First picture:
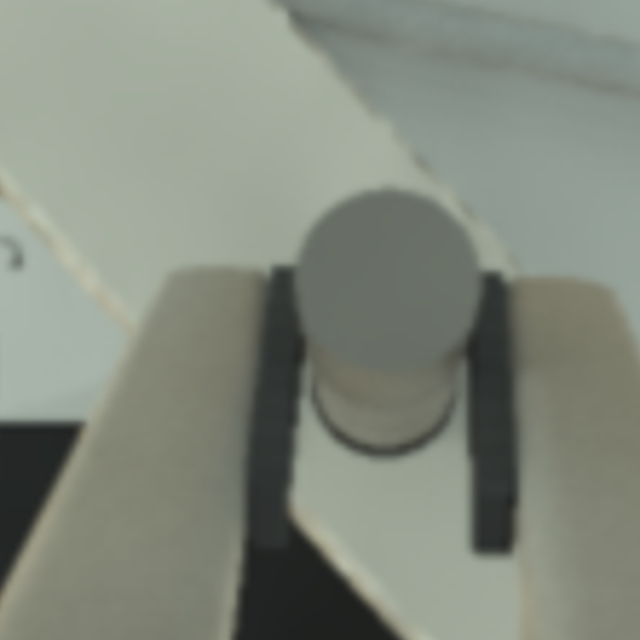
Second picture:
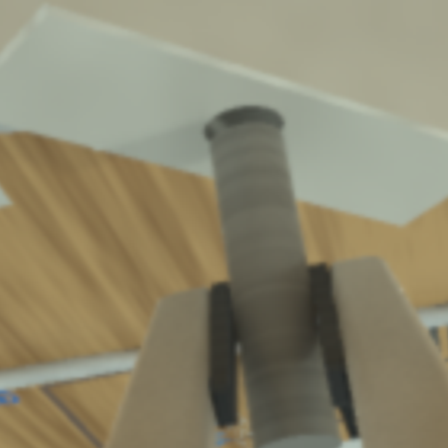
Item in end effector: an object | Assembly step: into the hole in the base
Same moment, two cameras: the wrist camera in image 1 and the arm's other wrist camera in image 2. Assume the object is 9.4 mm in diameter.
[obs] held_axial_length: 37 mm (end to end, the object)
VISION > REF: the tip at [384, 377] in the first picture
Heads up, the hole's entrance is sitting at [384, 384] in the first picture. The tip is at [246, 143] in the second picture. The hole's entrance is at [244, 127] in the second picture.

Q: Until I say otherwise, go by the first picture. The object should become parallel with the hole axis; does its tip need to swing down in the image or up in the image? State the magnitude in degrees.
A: 0°
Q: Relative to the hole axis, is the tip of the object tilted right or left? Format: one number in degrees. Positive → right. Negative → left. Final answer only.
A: 1
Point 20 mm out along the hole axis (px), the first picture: [389, 341]
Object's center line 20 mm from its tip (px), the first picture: [386, 332]
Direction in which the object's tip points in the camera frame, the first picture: [0.00, 0.14, 0.99]
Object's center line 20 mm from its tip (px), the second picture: [272, 294]
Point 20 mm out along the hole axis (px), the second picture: [267, 276]
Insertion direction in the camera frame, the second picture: [-0.11, -0.77, 0.63]
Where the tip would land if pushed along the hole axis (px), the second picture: [244, 128]
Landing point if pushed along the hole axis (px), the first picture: [384, 381]
